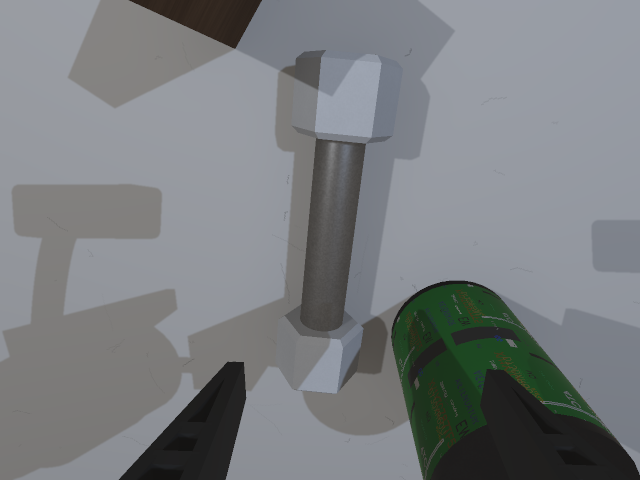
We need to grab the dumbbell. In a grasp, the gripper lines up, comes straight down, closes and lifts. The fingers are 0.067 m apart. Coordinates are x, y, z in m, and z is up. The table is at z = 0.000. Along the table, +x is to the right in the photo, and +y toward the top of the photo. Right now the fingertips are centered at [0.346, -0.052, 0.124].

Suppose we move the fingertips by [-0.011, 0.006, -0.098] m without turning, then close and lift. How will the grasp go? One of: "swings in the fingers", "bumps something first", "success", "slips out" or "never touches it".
slips out

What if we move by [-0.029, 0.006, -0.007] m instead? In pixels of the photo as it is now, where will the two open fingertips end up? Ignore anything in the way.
[151, 346] and [376, 352]
